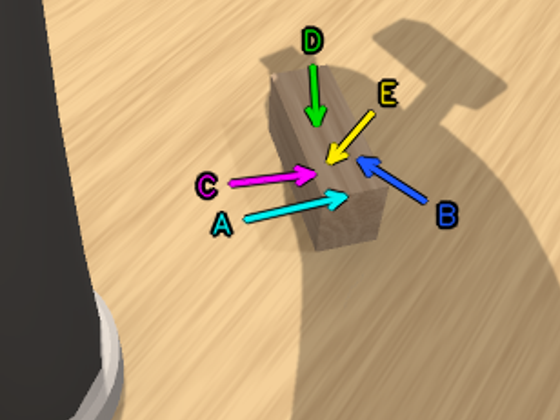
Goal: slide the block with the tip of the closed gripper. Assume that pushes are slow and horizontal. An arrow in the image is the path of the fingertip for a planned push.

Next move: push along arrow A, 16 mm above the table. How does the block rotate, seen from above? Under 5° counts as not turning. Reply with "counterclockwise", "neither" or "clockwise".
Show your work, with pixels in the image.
The push goes from [246, 219] to [343, 196].
In the image, it goes mostly right.
The center of mass is at [322, 154]. Projected to the push's height, it's at [321, 159].
The push's line passes below the center of mass.
Pushing right, below the center of mass, turns it counterclockwise.
Answer: counterclockwise
